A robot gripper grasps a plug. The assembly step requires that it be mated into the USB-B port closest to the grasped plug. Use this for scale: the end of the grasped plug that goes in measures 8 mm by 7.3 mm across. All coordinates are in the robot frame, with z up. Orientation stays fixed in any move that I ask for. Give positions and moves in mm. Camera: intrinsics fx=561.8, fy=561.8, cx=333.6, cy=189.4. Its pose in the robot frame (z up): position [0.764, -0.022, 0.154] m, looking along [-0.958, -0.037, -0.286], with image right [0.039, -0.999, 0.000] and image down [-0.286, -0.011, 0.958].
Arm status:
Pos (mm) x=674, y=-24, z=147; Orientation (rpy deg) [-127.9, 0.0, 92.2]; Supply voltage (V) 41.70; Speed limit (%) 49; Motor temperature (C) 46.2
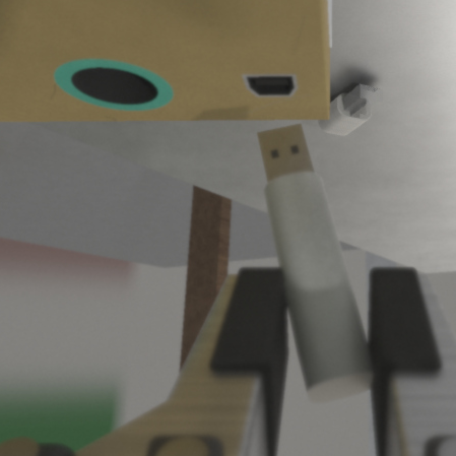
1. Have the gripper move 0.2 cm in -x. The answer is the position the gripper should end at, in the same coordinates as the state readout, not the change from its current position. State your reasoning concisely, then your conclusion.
Now at x=674, y=-24, z=147
Move by x=-2, y=0, z=0
x: 674 - 2 = 672
y: -24 + 0 = -24
z: 147 + 0 = 147
Final answer: x=672, y=-24, z=147
